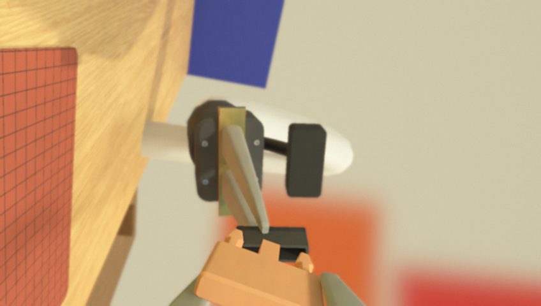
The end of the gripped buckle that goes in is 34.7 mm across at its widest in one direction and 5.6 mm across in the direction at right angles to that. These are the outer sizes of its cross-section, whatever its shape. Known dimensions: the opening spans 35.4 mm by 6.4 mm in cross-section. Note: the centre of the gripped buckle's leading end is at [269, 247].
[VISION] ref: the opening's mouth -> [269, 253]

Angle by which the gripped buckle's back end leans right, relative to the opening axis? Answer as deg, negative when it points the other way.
-3
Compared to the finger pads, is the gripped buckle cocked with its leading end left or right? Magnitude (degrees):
right, 4°
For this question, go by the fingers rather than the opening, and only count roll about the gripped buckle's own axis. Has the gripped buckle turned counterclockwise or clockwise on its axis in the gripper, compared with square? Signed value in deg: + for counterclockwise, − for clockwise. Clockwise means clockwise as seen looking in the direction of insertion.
-18
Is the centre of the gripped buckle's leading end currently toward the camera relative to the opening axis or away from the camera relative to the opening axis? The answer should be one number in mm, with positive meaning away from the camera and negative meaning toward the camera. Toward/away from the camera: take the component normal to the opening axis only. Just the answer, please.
-17
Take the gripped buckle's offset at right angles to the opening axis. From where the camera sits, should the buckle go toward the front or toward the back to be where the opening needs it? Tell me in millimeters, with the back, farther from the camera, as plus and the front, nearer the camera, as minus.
+17 mm
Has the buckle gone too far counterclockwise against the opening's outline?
No
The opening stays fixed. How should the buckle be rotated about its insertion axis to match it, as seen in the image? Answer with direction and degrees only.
counterclockwise 18 degrees
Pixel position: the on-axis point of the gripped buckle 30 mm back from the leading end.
[262, 288]
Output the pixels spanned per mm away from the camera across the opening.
1.9
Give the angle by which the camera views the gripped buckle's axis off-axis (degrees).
24°
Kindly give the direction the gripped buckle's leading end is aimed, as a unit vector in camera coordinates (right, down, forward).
[0.07, -0.16, 0.98]
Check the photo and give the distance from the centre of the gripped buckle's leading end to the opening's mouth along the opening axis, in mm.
30 mm
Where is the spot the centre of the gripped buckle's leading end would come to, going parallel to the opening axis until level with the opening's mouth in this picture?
[271, 220]
